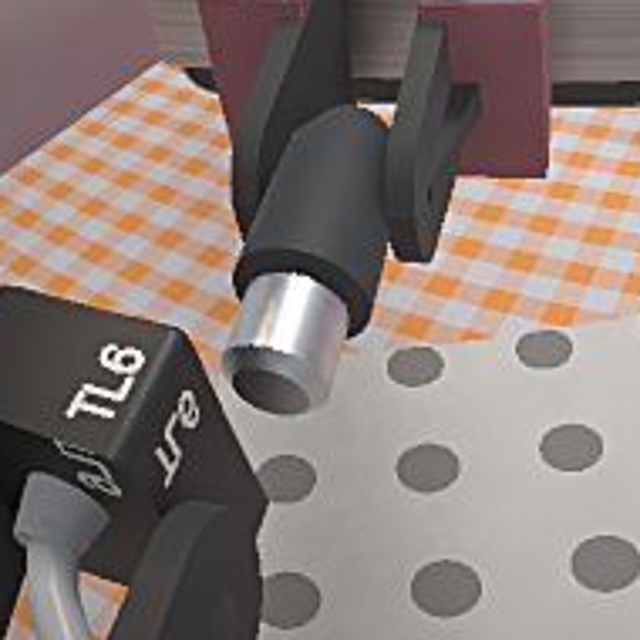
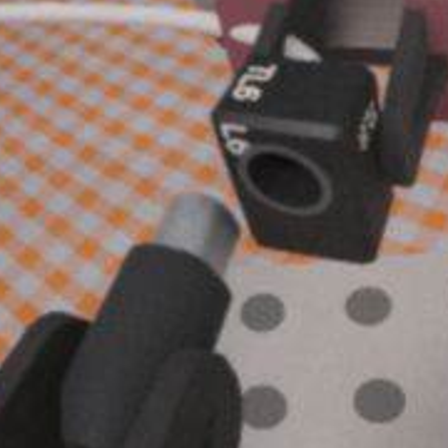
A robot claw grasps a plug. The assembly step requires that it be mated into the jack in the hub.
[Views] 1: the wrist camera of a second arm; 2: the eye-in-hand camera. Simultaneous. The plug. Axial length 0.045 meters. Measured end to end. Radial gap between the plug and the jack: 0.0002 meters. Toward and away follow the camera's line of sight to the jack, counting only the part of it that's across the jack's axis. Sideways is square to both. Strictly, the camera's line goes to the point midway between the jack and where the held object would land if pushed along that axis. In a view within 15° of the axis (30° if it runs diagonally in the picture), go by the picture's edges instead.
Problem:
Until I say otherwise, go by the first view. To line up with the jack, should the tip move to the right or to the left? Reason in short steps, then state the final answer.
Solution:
Tip at (270, 393), jack at (132, 376)
Gap along the axis ≈ 5.0 mm
Pushed straight in, it lands at (255, 430)
Its miss has a component of 134.2 px to the right
Scale that way ≈ 10.14 px/mm
Offset = 134.2 / 10.14 = 13.2 mm
Final answer: left
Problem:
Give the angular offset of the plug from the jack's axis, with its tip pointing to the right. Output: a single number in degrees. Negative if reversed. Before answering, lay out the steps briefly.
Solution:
Tip at (270, 393)
30 mm back along its center line: (331, 206)
If it were straight, that would be at (346, 208)
The difference has a component of 13.7 px to the left
At about 7.96 px/mm, that's 13.7 / 7.96 = 1.7 mm
Its back end leans asin(1.7 / 30) = 3° that way, so its tip points to the right
Final answer: 3
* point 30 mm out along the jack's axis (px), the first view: (234, 192)
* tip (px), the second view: (208, 211)
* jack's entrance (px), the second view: (284, 181)
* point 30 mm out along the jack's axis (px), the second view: (211, 341)
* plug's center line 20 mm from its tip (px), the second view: (164, 311)
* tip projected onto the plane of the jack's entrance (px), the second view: (220, 189)
